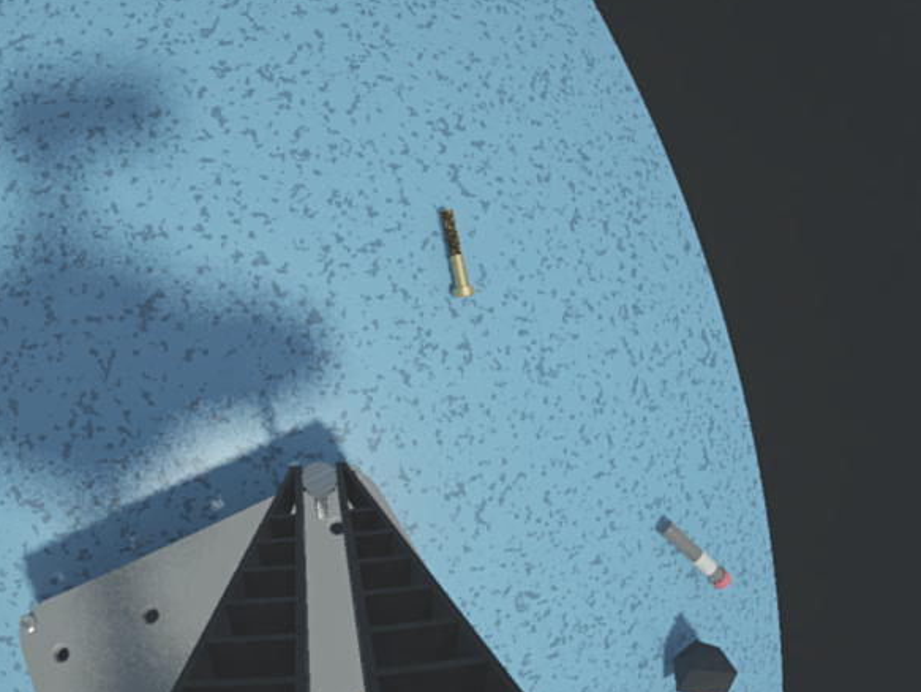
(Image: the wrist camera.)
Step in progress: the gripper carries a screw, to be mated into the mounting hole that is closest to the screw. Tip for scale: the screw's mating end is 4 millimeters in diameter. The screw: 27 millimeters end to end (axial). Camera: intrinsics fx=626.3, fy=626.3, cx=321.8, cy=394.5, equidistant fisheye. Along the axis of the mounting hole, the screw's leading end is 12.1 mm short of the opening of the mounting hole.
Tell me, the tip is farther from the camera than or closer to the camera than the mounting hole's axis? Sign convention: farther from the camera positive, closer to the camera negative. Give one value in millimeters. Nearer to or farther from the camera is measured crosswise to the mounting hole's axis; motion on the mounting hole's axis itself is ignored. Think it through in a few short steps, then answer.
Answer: Tip at [322, 513], mounting hole at [337, 525]
Gap along the axis ≈ 12.1 mm
Pushed straight in, it lands at [324, 527]
Its miss has a component of 0.2 px closer to the camera
Scale that way ≈ 2.89 px/mm
Offset = 0.2 / 2.89 = 0.1 mm
Final answer: -0.1

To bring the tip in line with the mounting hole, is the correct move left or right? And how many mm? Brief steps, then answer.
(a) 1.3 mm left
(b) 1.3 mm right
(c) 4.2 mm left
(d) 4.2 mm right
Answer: Tip at [322, 513], mounting hole at [337, 525]
Gap along the axis ≈ 12.1 mm
Pushed straight in, it lands at [324, 527]
Its miss has a component of 13.1 px left
Scale that way ≈ 3.12 px/mm
Offset = 13.1 / 3.12 = 4.2 mm
Final answer: d
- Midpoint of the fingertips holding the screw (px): [319, 478]
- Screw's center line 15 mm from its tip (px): [320, 495]
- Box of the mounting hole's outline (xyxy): [329, 518, 345, 533]
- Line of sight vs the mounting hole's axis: 21 degrees
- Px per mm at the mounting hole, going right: 3.1
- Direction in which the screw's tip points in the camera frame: [0.03, 0.51, 0.86]
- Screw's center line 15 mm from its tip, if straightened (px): [319, 494]
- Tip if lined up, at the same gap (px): [336, 511]
